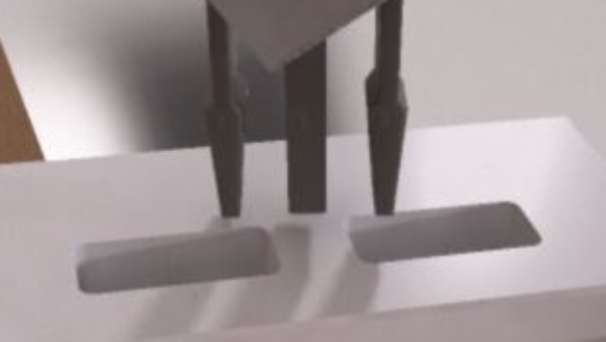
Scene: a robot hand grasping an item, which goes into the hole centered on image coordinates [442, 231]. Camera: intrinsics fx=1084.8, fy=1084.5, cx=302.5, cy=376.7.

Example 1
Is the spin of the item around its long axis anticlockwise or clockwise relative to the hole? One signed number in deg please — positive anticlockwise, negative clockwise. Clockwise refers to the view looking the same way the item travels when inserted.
-13

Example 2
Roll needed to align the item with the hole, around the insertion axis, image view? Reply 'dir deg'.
ccw 13

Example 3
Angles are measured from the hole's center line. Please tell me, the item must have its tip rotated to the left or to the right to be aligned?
To the left.

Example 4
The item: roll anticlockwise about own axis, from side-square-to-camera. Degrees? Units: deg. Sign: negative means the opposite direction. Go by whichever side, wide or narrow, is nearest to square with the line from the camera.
0

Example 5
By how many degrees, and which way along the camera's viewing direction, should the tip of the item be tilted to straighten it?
2° away from the camera

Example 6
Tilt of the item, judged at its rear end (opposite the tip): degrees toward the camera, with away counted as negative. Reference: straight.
-2°
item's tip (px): (307,196)
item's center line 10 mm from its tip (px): (306,104)
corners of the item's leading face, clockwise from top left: (225,178), (388,175), (394,215), (221,218)
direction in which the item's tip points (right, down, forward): [0.01, 0.77, 0.64]
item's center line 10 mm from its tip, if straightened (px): (311,106)
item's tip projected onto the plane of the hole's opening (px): (306,218)
